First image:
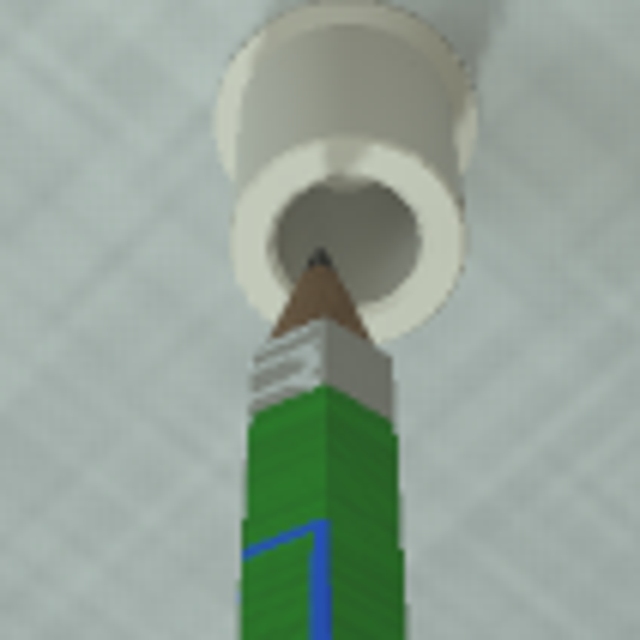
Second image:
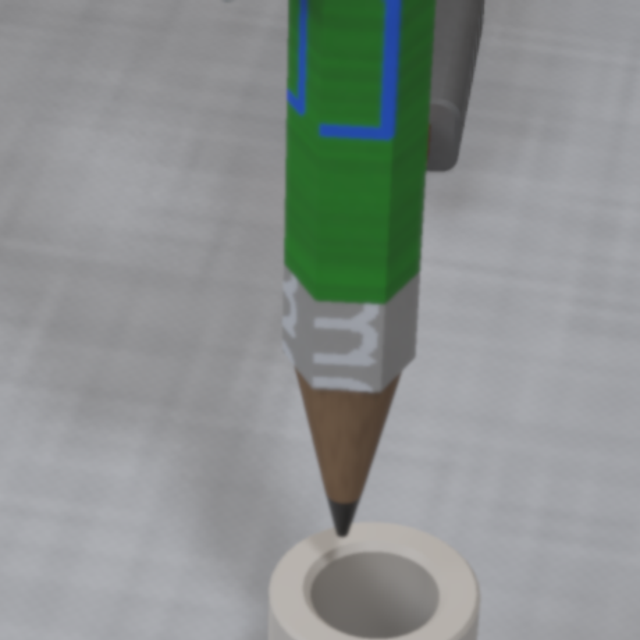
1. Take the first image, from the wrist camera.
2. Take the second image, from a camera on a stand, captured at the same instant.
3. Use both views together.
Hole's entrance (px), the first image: (348, 246)
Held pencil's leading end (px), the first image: (319, 255)
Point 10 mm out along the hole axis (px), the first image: (349, 308)
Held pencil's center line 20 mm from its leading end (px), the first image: (319, 389)
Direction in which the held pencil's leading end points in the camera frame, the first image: [0.00, -0.48, 0.88]
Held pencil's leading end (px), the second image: (342, 533)
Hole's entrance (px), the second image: (375, 589)
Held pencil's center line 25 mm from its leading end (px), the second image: (350, 301)
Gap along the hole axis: 5.8 mm
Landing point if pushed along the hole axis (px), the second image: (340, 583)
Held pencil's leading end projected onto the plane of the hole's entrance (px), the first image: (319, 220)

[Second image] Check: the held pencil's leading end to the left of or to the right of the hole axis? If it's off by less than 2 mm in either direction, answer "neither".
Left

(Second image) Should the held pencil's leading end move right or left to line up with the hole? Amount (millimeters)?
3.1 mm right

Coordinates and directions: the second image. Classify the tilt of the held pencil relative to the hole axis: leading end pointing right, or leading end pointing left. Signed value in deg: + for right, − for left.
0

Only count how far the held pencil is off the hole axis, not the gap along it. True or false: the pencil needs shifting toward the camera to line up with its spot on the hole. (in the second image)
True

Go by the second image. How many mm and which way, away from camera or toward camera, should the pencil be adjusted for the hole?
0.6 mm toward the camera.

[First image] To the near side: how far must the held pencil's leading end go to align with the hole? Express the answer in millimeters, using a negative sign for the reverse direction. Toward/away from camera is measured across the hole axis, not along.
-2.3
